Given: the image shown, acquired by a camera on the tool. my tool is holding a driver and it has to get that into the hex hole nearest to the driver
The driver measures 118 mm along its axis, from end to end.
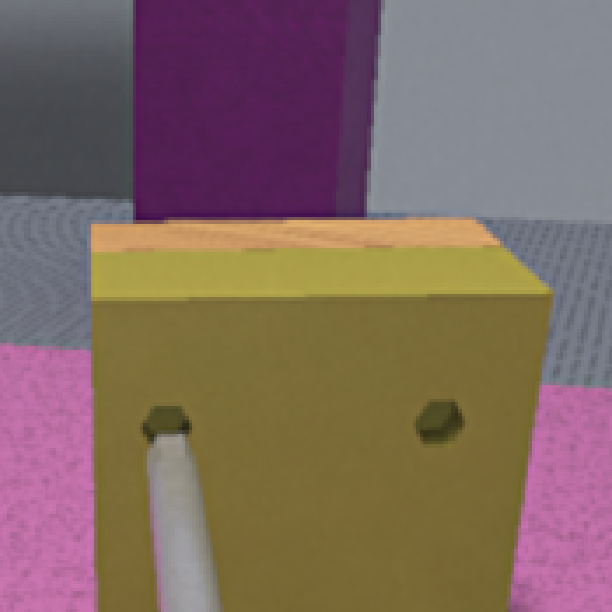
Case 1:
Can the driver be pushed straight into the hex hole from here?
Yes. It's lined up and straight, so push it straight in.
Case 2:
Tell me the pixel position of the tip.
[170, 454]
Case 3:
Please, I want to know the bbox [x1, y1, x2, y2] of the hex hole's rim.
[142, 404, 191, 450]
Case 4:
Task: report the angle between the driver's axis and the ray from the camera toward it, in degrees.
18.2°
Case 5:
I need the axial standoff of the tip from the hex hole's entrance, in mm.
11 mm
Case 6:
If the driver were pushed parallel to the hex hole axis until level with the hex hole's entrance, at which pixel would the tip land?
[167, 430]
